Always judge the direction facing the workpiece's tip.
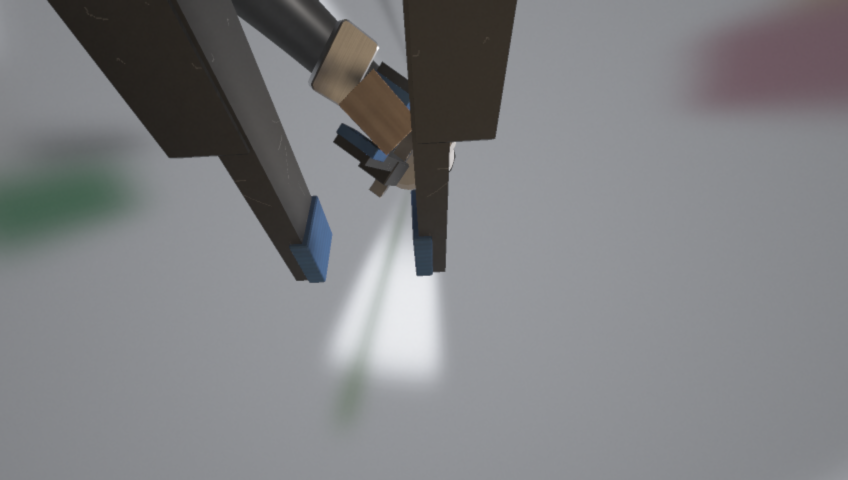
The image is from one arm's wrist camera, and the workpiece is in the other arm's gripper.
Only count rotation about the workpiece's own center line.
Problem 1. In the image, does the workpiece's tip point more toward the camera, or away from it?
toward
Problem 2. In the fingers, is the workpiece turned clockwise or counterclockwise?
clockwise
